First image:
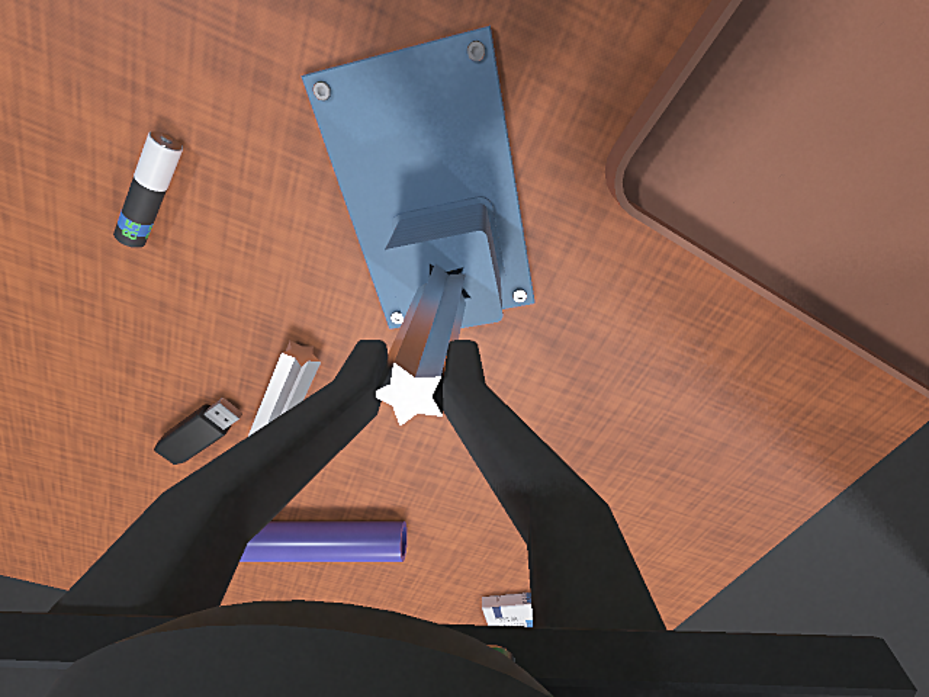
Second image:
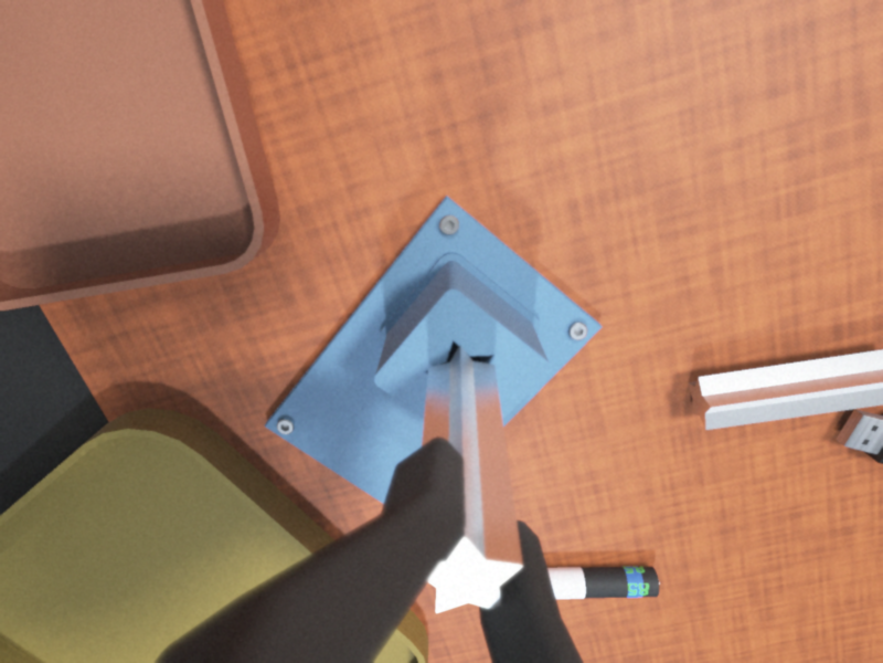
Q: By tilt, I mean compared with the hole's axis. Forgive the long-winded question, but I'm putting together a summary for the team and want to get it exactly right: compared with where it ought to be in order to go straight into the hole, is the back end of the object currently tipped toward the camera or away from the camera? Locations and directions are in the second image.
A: Away
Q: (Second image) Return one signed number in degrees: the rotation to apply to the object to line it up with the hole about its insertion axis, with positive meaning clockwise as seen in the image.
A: -11.5
